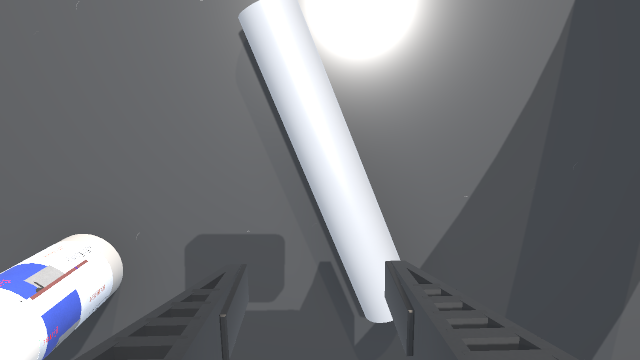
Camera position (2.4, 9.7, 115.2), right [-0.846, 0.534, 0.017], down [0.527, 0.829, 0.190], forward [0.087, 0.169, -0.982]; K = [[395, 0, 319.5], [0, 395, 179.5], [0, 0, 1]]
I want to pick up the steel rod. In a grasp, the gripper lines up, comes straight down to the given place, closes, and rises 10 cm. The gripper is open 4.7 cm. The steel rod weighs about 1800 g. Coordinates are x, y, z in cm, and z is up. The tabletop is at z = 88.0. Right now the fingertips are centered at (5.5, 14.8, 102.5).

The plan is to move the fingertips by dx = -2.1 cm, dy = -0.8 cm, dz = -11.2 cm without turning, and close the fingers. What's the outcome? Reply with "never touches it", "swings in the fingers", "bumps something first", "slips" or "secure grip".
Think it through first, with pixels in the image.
Open fingertips: (299, 174) and (375, 172)
Their height above the table: 3.4 cm
Way in: clear.
The fingers overlap it by 0.3 cm from their tips.
They meet a corner or a slope.
That's too steep for friction to hold.
Answer: slips

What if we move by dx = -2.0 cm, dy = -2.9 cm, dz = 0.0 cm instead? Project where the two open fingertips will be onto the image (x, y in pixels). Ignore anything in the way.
(249, 181) and (393, 178)

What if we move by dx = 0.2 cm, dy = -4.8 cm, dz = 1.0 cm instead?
(144, 173) and (302, 170)

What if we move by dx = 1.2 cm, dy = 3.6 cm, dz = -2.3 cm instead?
(281, 339) and (393, 337)

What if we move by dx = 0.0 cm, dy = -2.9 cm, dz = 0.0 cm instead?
(198, 213) and (340, 210)

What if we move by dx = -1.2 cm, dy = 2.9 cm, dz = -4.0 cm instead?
(319, 279) and (422, 276)

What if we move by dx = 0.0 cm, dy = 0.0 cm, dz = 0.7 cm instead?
(243, 292) and (387, 289)
